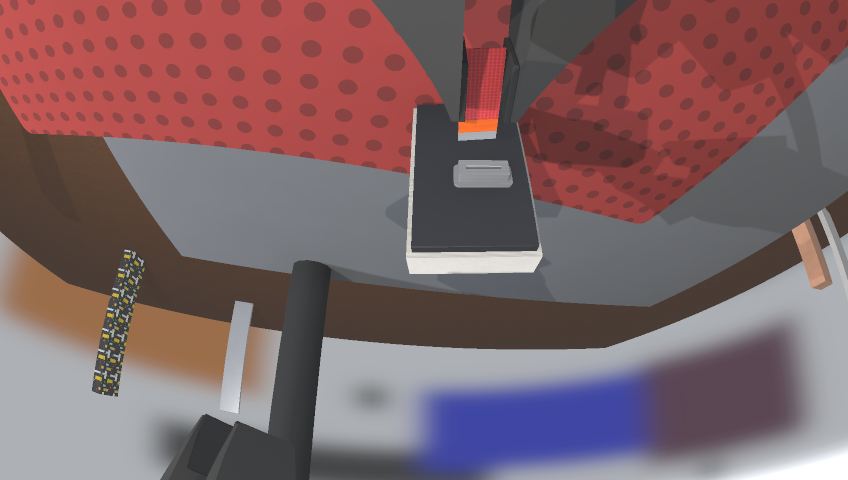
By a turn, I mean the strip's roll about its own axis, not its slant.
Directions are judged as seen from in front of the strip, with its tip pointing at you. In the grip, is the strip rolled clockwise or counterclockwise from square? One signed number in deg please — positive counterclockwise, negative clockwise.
-5

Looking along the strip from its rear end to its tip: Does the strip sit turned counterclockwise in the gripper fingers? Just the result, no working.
yes
